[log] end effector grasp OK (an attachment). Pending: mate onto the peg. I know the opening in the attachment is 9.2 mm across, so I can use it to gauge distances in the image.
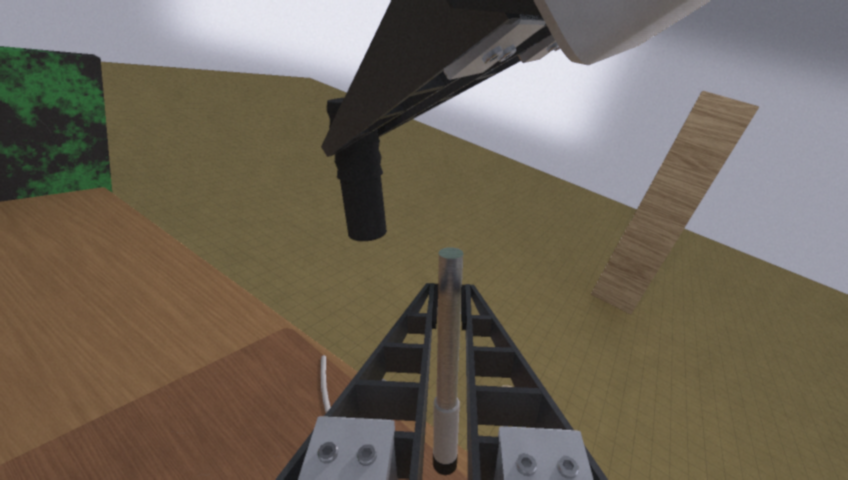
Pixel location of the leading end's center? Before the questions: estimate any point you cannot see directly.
x=367, y=233
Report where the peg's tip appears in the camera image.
x=450, y=252
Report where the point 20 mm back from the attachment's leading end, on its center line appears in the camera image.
x=361, y=182
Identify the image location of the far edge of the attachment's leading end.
x=369, y=225
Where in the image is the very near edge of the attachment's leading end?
x=366, y=241
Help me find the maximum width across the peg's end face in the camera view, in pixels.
25
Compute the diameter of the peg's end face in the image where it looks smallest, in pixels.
11
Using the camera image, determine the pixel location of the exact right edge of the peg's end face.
x=463, y=252
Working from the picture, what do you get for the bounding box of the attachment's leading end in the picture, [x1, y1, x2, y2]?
[348, 225, 386, 241]
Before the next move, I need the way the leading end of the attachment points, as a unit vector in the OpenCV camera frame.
[0.06, 0.90, 0.43]
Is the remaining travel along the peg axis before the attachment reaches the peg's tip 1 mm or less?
Yes
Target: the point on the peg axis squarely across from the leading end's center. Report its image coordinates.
x=450, y=251
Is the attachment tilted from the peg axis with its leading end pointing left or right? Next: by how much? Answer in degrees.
3 deg right
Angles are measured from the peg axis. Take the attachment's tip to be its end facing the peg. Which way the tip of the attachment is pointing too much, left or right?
It points too much to the right.
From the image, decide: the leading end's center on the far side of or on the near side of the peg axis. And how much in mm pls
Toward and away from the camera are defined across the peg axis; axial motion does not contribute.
16.6 mm to the far side
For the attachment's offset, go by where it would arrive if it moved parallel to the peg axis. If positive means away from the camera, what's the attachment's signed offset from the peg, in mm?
+16.6 mm
